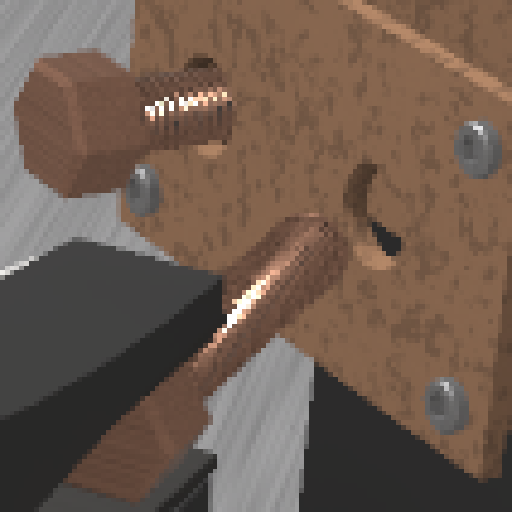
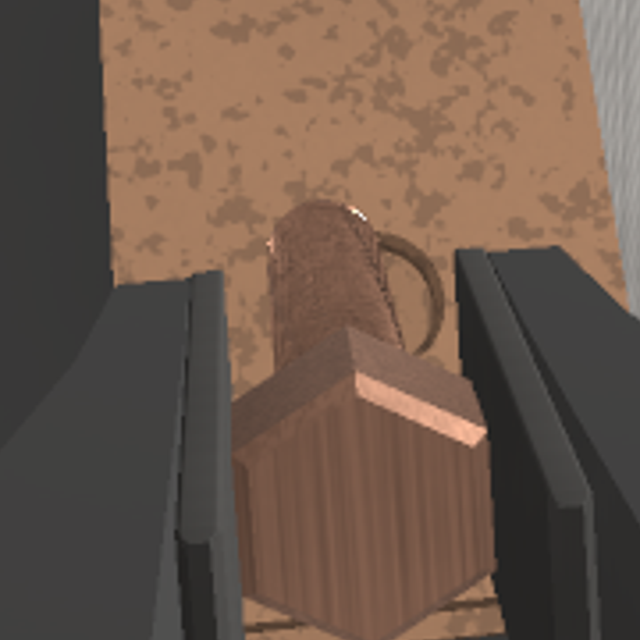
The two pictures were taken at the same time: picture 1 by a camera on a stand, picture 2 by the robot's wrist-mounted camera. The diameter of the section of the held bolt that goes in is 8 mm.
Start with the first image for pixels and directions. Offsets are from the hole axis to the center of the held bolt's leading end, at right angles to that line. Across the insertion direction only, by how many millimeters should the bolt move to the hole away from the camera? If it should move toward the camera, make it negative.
-4 mm

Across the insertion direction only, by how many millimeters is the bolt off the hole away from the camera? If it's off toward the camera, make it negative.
+4 mm

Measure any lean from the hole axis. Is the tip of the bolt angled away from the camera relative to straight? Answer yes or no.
yes

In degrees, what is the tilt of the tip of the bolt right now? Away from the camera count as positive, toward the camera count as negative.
+28°

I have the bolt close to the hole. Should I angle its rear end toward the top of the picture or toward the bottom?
Top

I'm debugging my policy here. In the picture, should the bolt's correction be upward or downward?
Upward

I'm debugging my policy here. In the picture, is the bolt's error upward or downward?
Downward

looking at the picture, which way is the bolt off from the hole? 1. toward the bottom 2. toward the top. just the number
1
